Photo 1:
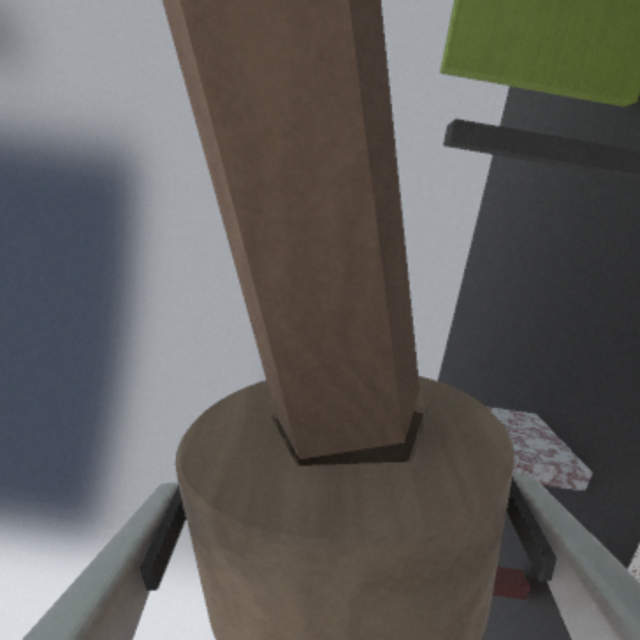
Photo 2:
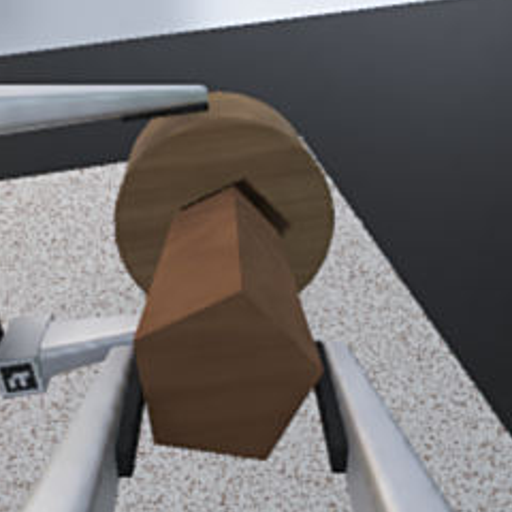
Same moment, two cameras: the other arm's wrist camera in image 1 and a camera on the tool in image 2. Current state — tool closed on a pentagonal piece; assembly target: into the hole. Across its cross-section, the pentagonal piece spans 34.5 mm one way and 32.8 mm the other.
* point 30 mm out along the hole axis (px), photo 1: x=348, y=298
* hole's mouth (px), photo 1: x=350, y=424
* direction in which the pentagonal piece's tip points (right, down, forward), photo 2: [-0.01, -0.29, 0.96]
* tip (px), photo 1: x=348, y=414
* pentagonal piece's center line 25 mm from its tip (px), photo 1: x=328, y=308
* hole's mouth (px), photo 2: x=232, y=233

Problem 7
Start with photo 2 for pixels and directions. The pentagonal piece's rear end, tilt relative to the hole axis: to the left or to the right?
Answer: left

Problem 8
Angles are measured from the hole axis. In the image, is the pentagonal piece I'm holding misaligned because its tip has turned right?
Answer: Yes
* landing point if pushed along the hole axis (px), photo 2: x=223, y=233
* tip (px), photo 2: x=223, y=238
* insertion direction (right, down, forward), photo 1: [0.03, 0.88, 0.48]
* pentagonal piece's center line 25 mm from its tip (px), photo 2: x=223, y=260
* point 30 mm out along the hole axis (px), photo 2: x=239, y=272
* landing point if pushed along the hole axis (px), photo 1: x=348, y=431

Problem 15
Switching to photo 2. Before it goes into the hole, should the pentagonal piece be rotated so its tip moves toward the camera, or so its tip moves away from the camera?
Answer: It should be rotated so its tip moves toward the camera.
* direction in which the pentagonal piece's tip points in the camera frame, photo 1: [0.17, 0.84, 0.51]

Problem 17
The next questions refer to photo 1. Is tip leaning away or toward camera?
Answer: away

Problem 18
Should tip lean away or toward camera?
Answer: toward
